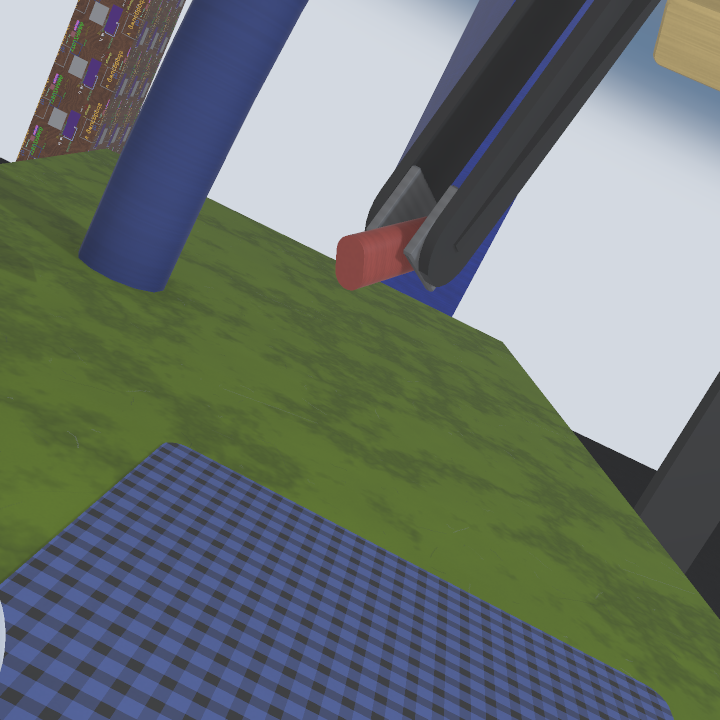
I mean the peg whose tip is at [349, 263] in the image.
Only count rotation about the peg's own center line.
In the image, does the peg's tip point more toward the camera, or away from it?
Toward
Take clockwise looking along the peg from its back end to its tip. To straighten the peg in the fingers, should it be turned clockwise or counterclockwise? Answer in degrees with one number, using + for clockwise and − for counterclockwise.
-15
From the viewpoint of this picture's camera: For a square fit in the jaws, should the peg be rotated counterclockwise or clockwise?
Clockwise
